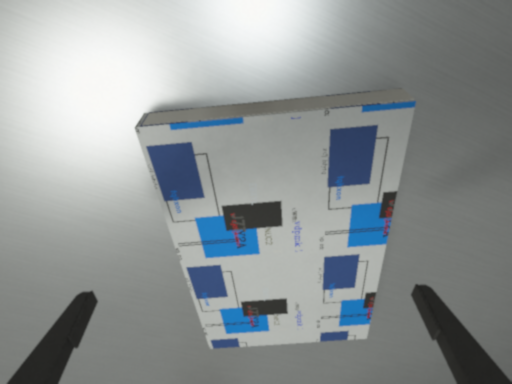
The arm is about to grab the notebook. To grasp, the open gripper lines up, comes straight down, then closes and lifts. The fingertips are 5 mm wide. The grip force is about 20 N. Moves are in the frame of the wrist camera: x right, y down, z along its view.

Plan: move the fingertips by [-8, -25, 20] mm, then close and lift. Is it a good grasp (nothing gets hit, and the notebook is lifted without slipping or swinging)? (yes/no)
no
